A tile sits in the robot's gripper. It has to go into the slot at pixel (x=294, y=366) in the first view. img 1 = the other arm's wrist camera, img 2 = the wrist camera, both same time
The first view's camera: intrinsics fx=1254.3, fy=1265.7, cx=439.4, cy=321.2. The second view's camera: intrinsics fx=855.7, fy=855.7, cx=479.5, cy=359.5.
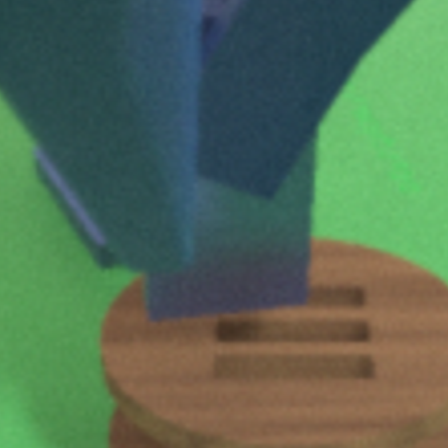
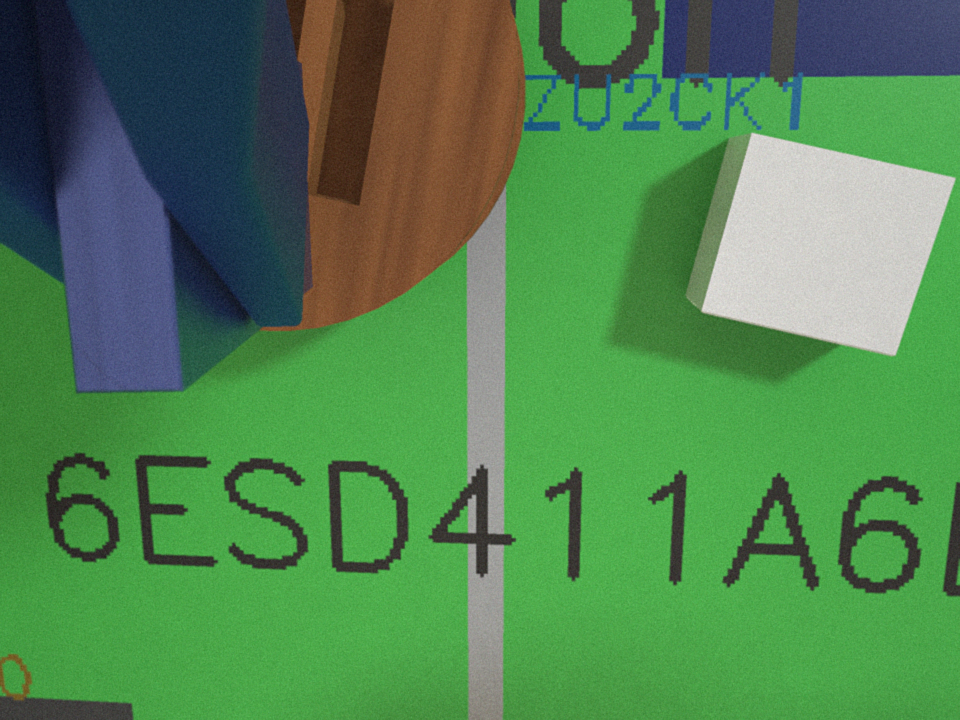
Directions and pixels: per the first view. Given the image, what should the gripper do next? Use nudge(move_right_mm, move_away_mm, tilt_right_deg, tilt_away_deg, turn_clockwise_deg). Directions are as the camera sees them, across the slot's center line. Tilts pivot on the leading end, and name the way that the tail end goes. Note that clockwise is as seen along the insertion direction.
nudge(11.3, -4.3, -2, 7, 12)
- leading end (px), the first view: (225, 301)
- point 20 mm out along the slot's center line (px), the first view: (295, 263)
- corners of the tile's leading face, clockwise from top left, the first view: (143, 297), (298, 281), (307, 306), (148, 322)
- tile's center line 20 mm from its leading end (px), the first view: (227, 201)
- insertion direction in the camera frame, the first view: [-0.08, 0.84, 0.54]
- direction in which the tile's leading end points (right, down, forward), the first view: [-0.12, 0.77, 0.63]
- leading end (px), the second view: (280, 178)
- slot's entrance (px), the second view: (349, 96)
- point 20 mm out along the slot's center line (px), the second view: (305, 79)
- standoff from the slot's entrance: 10.1 mm
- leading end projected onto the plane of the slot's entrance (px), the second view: (304, 178)
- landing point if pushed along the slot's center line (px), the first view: (226, 352)

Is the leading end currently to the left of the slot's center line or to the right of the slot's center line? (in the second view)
left

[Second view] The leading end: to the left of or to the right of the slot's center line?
left

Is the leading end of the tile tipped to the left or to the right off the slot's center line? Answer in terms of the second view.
left
